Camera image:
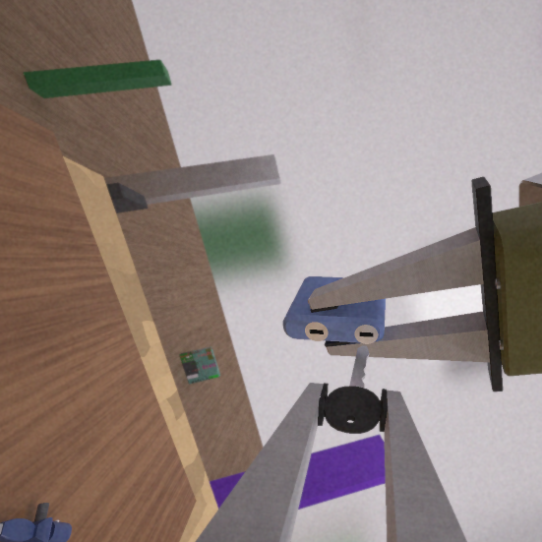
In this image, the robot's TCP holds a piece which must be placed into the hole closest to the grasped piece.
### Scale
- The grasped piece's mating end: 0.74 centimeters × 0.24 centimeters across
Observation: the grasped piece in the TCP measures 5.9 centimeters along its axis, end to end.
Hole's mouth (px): (366, 334)
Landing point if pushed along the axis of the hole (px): (365, 341)
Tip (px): (364, 347)

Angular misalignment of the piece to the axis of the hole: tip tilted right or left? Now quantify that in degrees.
2° right

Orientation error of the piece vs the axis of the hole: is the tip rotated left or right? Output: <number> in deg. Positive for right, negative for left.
2
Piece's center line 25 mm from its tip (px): (359, 377)
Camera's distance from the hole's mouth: 19.1 cm

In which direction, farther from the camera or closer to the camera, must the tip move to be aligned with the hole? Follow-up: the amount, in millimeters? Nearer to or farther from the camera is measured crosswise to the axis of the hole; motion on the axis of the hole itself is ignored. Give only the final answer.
4.6 mm closer

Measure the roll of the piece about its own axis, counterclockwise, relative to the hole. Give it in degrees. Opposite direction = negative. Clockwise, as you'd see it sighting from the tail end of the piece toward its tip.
-4
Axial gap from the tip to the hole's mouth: 6.2 mm
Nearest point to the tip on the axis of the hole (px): (365, 340)
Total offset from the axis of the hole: 4.6 mm
